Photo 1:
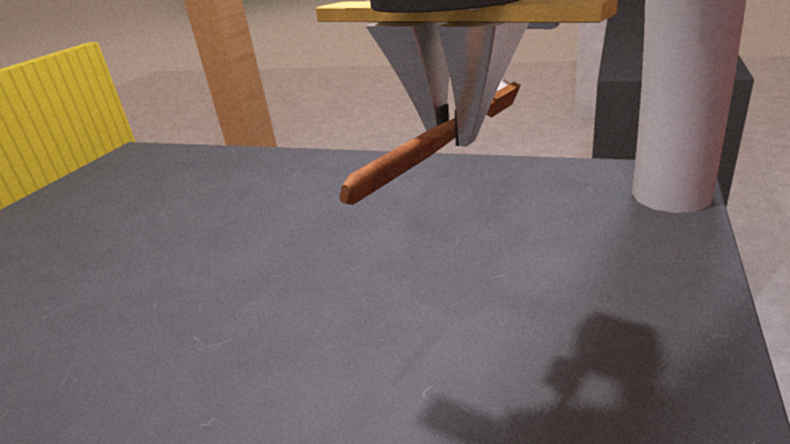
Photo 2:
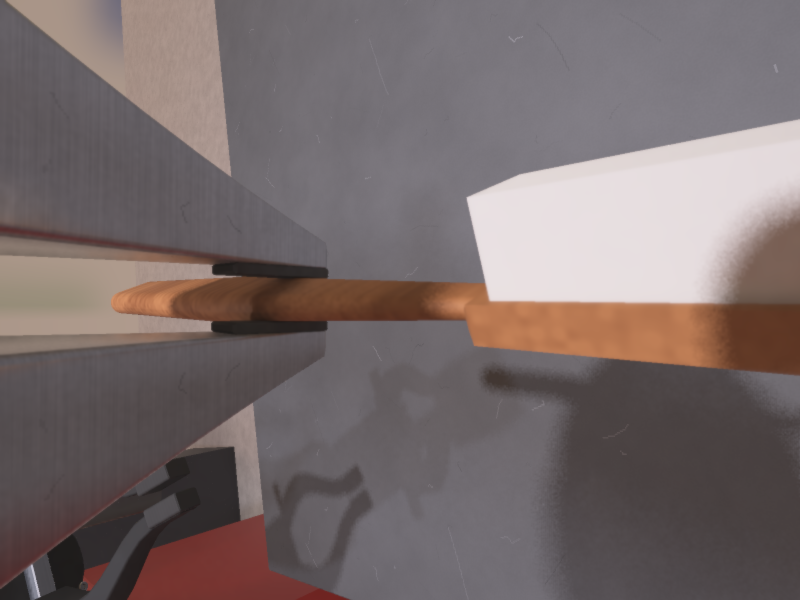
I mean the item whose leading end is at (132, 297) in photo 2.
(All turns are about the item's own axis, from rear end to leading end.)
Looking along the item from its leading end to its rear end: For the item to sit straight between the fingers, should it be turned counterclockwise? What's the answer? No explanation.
yes
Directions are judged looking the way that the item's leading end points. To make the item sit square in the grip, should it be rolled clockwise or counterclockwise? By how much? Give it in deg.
23° clockwise
